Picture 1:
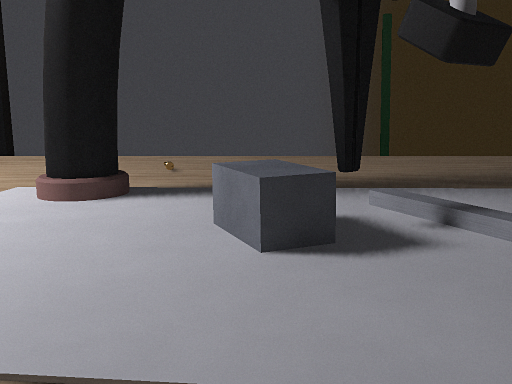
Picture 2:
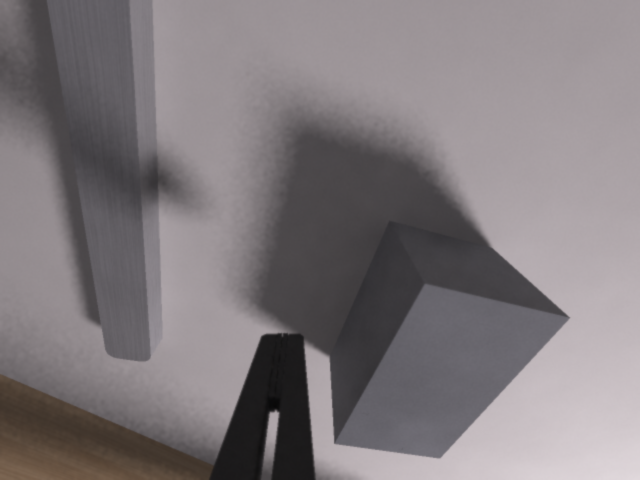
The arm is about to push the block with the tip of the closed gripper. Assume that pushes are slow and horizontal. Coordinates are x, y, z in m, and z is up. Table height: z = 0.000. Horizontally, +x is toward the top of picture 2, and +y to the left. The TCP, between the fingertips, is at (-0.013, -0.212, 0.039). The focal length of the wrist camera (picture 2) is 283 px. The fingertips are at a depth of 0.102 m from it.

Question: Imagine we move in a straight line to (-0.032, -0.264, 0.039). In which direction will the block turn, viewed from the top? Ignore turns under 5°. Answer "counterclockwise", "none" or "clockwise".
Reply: none
